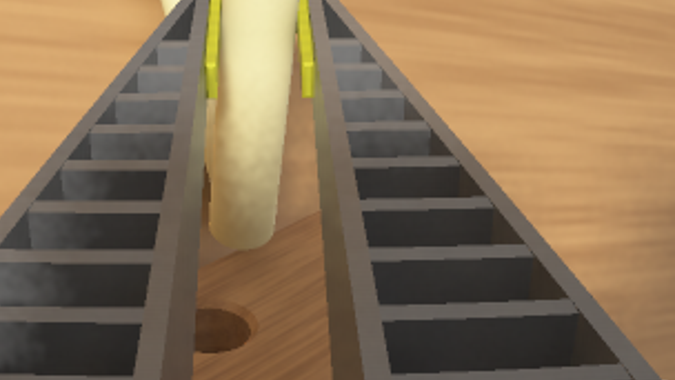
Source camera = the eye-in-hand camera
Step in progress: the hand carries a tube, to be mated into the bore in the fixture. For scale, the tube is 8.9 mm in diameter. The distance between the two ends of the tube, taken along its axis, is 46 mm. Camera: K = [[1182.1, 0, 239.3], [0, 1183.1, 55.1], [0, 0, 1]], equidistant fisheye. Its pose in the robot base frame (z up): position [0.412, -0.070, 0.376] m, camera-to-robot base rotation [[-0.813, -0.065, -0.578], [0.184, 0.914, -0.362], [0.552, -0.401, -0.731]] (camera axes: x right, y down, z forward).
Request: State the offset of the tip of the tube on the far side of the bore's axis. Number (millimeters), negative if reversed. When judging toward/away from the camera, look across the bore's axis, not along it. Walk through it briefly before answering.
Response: Tip at (241, 225), bore at (208, 324)
Gap along the axis ≈ 3.5 mm
Pushed straight in, it lands at (241, 247)
Its miss has a component of 77.5 px to the far side
Scale that way ≈ 4.01 px/mm
Offset = 77.5 / 4.01 = 19.3 mm
Final answer: 19.3
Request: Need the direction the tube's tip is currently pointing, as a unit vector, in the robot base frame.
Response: [-0.36, 0.48, -0.80]
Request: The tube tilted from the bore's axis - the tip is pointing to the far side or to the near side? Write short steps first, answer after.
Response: If it were straight, the tube would be seen about 61° from end-on
It's seen about 43° from end-on
Its rear end leans 61 - 43 = 18° to the near side, so its tip points to the far side
Final answer: far side
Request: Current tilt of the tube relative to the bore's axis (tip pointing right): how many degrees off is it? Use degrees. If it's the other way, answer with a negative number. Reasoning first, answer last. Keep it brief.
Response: Tip at (241, 225)
30 mm back along its center line: (256, 54)
If it were straight, that would be at (246, 17)
The difference has a component of 8.8 px right
At about 8.09 px/mm, that's 8.8 / 8.09 = 1.1 mm
Its rear end leans asin(1.1 / 30) = 2° that way, so its tip points left
Final answer: -2
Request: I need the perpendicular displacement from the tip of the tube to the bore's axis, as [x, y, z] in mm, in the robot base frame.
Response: [13.3, 12.0, 8.3]
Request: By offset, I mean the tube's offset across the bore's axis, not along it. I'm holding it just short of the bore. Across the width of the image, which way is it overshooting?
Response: To the right.
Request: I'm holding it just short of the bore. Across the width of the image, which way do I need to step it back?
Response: To the left.
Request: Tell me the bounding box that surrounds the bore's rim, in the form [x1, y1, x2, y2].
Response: [166, 302, 250, 348]
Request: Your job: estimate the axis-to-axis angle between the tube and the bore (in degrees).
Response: 18
